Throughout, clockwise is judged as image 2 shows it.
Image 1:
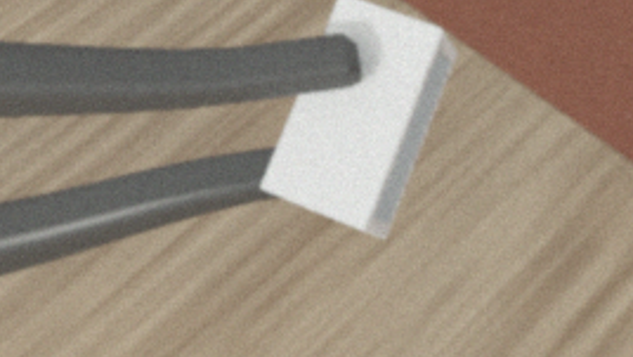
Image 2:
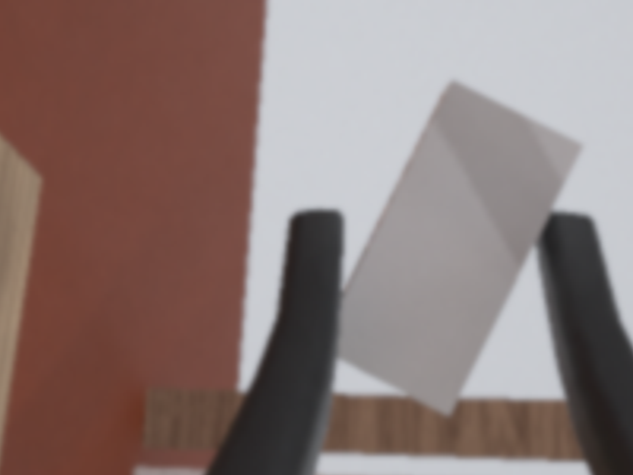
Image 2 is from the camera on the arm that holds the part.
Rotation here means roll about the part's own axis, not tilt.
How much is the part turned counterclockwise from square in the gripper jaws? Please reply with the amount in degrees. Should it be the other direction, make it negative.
-26
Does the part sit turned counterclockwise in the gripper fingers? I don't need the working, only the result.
no
